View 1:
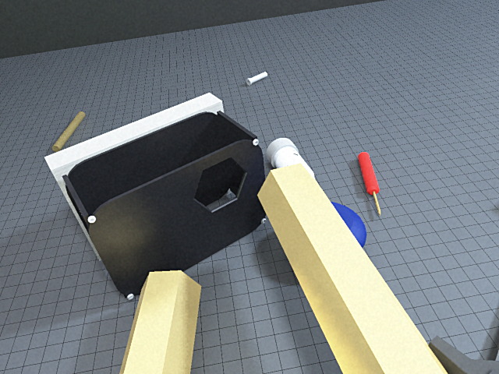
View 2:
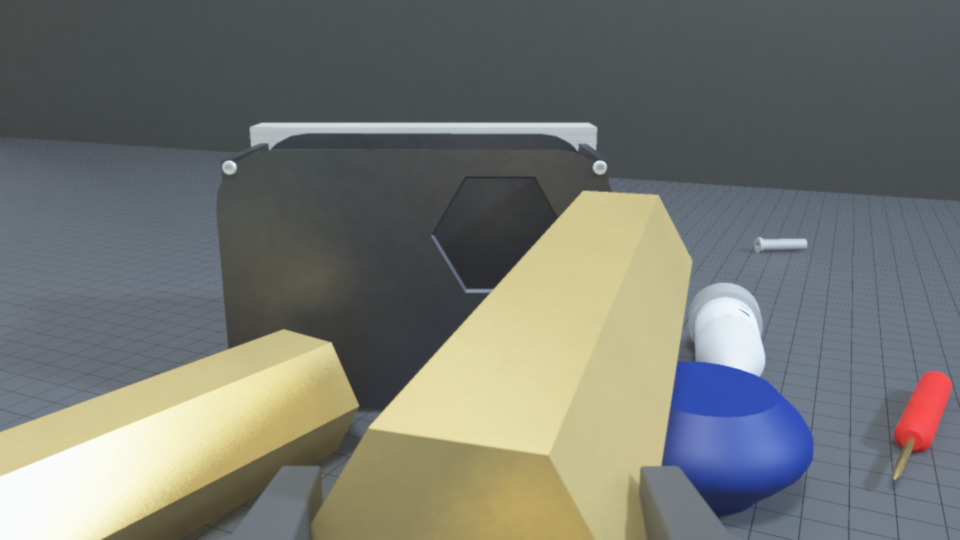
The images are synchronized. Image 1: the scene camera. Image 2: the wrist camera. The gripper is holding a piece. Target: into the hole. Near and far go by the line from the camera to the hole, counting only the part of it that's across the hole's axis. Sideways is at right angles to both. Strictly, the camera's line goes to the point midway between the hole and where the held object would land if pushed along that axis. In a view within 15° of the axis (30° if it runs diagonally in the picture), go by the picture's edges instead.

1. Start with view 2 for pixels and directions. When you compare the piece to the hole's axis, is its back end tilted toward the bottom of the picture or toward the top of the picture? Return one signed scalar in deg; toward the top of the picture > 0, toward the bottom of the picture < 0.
-1
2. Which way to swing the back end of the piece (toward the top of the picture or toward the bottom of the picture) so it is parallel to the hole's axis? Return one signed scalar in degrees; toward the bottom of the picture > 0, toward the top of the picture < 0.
-1
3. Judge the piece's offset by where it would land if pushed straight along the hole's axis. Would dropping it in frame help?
Yes
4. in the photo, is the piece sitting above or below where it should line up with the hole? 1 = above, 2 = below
1
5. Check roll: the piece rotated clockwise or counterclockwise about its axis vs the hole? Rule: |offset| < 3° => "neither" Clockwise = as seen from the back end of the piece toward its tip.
neither
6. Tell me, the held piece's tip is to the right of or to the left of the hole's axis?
right
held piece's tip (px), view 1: (286, 187)
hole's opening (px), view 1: (221, 185)
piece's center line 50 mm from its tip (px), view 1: (317, 240)
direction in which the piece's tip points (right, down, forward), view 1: [-0.29, -0.62, 0.73]
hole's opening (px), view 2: (499, 235)
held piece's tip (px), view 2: (617, 255)
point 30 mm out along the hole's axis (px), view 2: (503, 258)
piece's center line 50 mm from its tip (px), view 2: (588, 313)
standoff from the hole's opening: 0.0328 m
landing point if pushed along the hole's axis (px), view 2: (598, 230)
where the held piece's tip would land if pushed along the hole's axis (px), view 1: (258, 165)
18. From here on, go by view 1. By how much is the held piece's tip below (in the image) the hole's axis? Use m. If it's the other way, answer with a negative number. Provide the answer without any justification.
-0.0282
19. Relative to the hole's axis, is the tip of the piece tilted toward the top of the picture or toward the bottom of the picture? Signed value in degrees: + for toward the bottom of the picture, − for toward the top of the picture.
-16
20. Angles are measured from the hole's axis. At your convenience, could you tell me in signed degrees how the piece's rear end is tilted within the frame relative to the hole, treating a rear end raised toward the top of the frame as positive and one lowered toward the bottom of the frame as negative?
-16°
